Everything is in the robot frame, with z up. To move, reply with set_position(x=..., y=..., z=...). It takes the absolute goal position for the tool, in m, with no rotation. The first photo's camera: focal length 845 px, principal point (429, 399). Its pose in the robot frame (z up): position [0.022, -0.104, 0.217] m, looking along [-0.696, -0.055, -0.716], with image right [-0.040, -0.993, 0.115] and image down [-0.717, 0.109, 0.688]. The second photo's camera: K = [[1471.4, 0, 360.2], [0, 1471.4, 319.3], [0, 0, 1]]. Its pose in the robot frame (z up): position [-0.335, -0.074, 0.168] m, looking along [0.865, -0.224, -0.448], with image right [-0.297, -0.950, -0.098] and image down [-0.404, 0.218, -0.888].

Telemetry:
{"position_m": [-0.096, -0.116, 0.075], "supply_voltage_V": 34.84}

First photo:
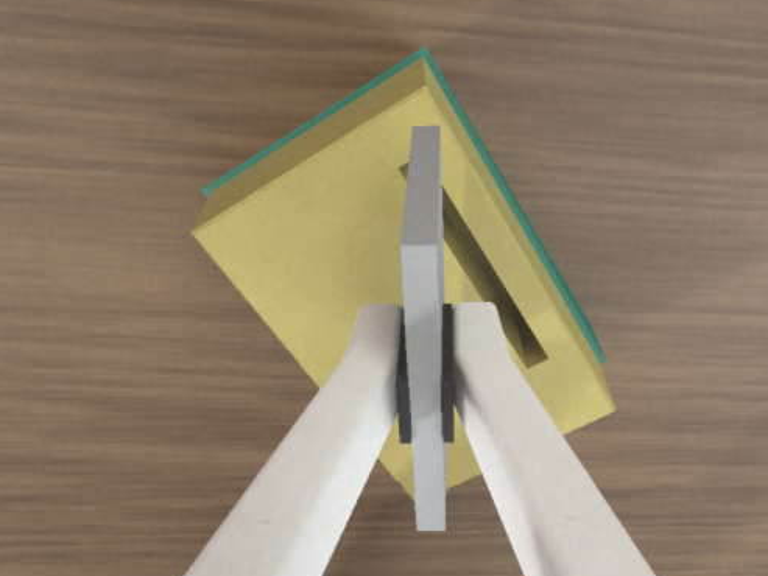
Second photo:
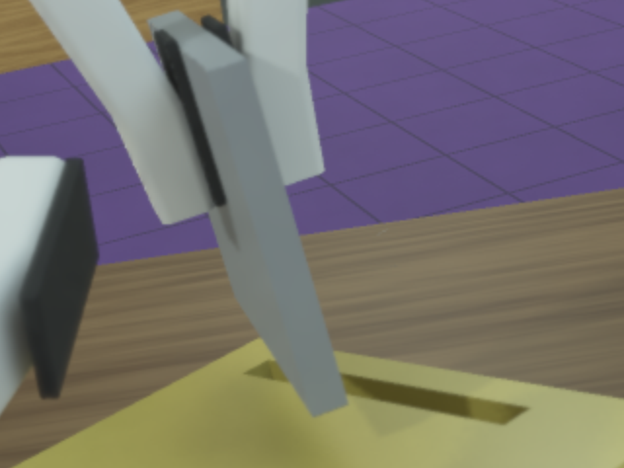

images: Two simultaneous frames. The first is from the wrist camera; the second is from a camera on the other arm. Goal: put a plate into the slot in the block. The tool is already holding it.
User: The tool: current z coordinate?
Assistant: 0.075
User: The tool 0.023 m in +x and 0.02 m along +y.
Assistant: set_position(x=-0.073, y=-0.096, z=0.075)
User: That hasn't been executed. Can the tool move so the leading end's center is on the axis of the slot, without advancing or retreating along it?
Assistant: set_position(x=-0.104, y=-0.128, z=0.077)
